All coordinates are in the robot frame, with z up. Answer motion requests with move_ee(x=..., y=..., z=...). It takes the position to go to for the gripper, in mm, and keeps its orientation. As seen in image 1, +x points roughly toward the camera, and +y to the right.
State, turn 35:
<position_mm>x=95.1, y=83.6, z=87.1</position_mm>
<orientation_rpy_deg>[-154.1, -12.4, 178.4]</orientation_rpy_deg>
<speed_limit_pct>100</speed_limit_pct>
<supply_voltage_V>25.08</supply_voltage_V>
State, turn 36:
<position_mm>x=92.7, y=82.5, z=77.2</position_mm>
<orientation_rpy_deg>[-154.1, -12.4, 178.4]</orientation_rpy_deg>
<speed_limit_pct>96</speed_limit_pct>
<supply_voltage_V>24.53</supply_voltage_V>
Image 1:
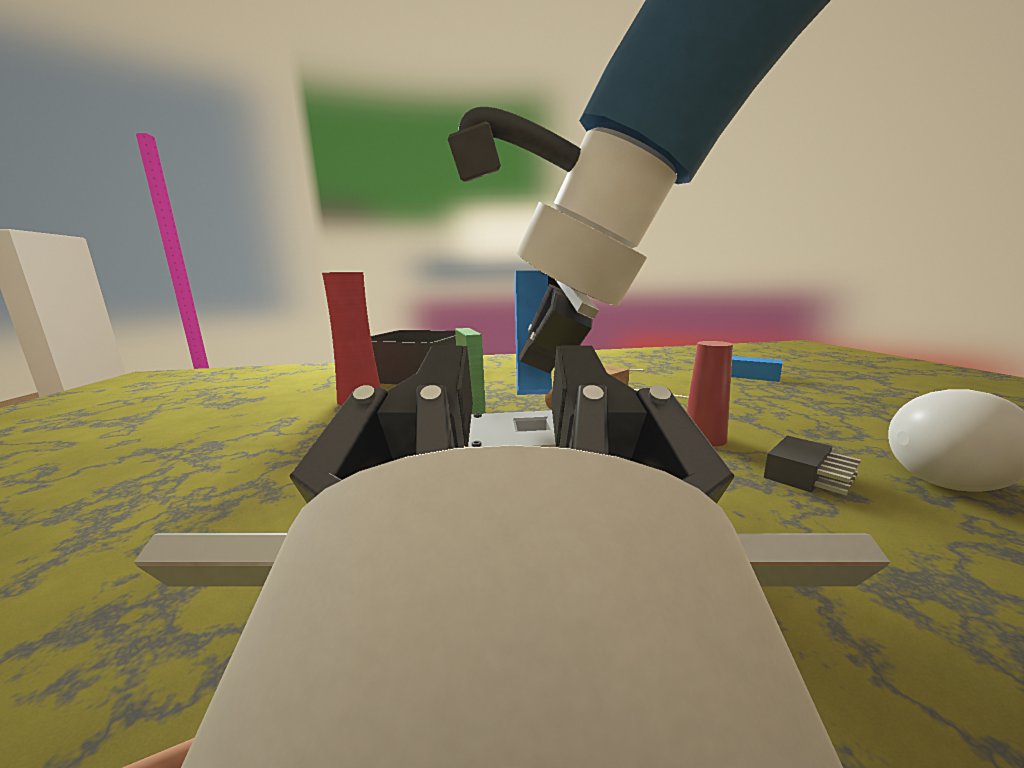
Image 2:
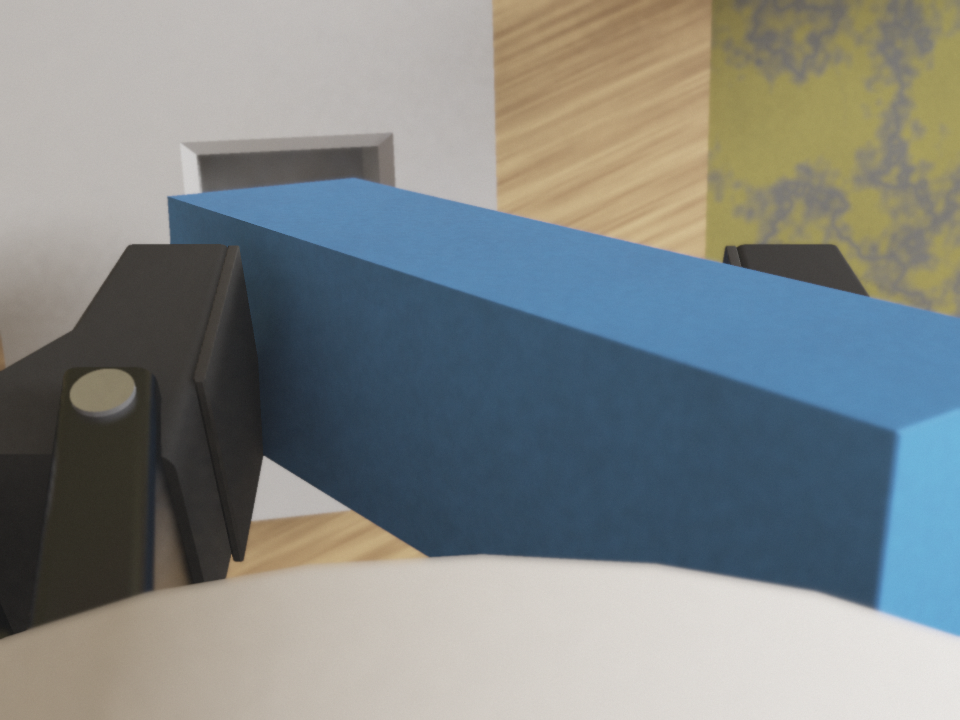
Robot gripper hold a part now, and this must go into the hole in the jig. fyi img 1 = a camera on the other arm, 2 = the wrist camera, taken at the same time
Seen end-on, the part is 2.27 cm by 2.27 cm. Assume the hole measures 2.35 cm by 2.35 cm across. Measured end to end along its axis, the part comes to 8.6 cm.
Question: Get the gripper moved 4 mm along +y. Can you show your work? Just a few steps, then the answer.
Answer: Now at x=92.7, y=82.5, z=77.2
Move by x=0.0, y=4.0, z=0.0
x: 92.7 + 0.0 = 92.7
y: 82.5 + 4.0 = 86.5
z: 77.2 + 0.0 = 77.2
So: move_ee(x=92.7, y=86.5, z=77.2)
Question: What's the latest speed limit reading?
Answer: 96%
